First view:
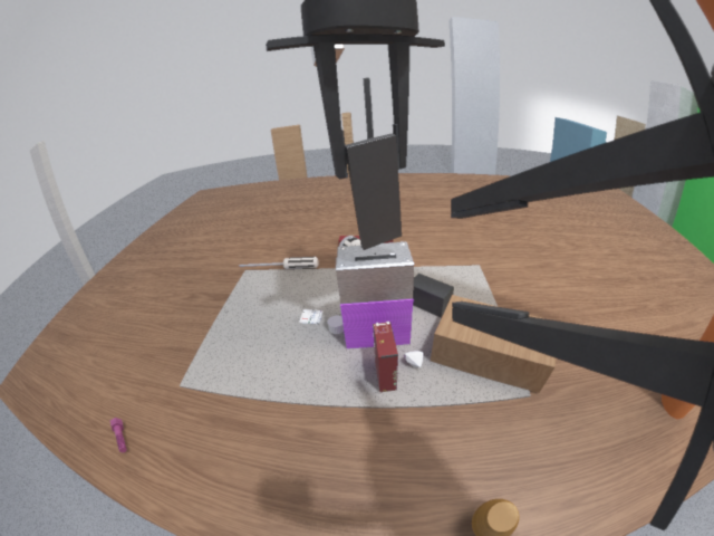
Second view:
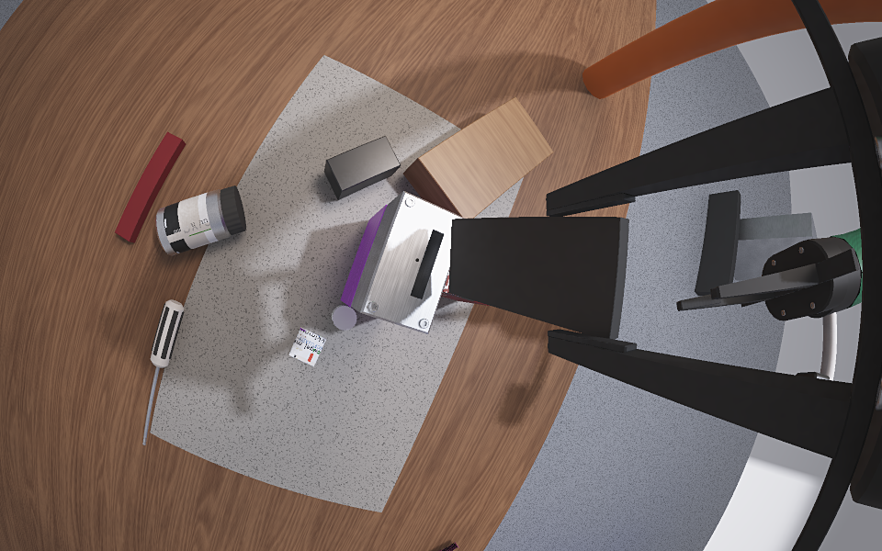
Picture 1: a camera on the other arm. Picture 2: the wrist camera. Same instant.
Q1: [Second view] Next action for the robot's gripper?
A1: Tilt the gripped part's tail end 7.9 degrees toward the top of the picture and 7.8 degrees nearer to the camera, pivoting on its leading end. Turn it 20.5 degrees clockwise, as seen from its tail end. Move the gripped part 2.6 mm toward the bottom of the picture and 8.2 mm nearer to the camera. Then slide it straight in.
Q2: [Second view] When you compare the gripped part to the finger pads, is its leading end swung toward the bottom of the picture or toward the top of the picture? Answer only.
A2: Up
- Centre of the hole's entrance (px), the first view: (375, 257)
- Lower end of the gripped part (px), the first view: (381, 241)
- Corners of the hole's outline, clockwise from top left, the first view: (354, 257), (396, 254), (397, 258), (354, 261)
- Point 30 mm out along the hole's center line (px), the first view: (374, 229)
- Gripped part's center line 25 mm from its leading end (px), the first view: (379, 219)
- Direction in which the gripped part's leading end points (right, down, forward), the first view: [0.13, 0.71, 0.69]
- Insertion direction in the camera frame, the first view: [0.08, 0.83, 0.56]
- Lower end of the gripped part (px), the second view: (454, 256)
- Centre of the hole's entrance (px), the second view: (427, 264)
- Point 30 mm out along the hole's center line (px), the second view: (448, 262)
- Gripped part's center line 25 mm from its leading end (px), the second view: (483, 260)
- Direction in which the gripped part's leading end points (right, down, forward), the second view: [-0.50, -0.13, 0.86]
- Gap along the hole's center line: 20.5 mm
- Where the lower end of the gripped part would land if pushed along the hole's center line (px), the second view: (440, 258)
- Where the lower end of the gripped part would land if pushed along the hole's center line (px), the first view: (382, 260)
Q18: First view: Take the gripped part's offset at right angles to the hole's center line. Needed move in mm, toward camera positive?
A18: -5.8 mm
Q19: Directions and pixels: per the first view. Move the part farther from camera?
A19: Yes
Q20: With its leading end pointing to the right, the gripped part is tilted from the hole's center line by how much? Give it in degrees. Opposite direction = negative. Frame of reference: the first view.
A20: 3.0
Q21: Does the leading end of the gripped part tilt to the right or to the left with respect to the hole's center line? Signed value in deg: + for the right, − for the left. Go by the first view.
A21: 3.0
